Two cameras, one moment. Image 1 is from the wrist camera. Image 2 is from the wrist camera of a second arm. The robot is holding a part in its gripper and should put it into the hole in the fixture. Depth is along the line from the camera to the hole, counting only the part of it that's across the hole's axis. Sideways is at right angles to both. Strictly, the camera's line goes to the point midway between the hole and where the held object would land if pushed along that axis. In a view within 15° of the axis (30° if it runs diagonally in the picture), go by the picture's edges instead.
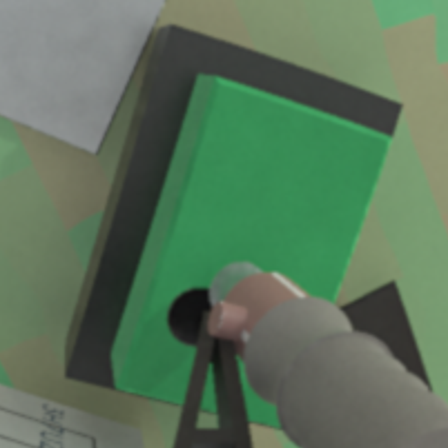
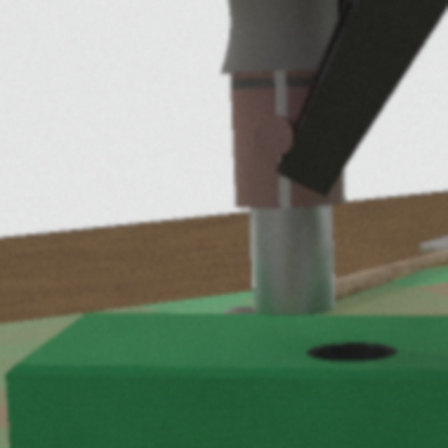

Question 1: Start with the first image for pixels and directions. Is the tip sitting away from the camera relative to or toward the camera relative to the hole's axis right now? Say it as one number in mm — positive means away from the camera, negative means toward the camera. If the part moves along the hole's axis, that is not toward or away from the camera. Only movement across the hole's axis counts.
-3
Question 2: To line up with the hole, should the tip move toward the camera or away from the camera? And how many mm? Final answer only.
away, 3 mm
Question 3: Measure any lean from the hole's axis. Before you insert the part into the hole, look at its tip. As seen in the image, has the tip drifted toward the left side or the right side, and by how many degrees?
The left side, 4 degrees
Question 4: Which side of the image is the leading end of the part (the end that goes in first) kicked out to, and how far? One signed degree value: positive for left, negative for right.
4°
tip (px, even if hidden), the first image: (238, 290)
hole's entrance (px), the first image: (198, 317)
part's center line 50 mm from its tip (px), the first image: (334, 390)
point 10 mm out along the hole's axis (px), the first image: (205, 333)
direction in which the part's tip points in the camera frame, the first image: [-0.10, -0.28, 0.95]
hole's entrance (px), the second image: (351, 351)
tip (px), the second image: (294, 311)
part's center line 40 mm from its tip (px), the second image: (284, 40)
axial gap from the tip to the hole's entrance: 5 mm
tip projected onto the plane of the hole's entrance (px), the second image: (295, 344)
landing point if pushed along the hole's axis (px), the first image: (233, 283)
